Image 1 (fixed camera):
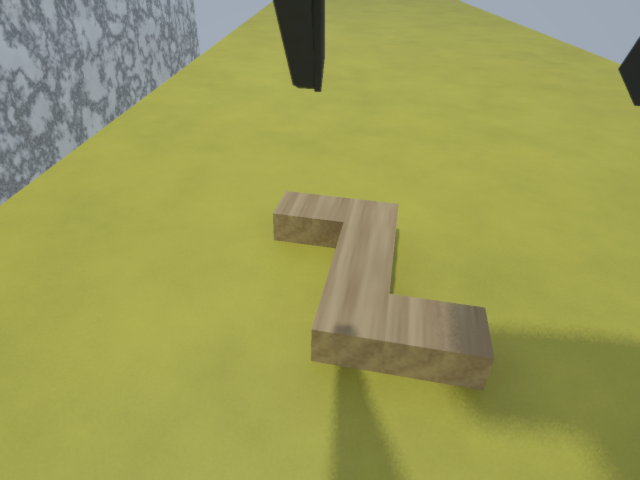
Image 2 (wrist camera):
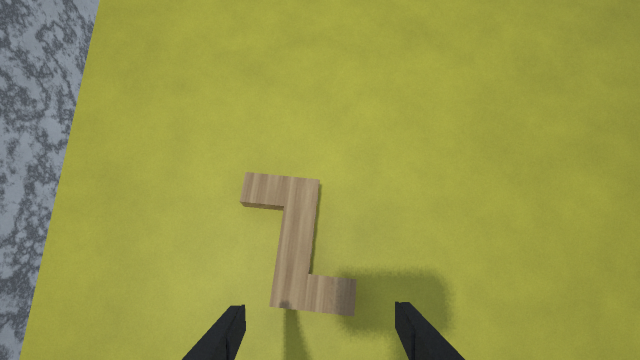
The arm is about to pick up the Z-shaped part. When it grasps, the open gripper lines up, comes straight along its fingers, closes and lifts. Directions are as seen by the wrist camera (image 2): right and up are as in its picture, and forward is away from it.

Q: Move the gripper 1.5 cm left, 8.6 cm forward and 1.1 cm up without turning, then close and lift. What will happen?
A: It's held firmly, and lifts cleanly.
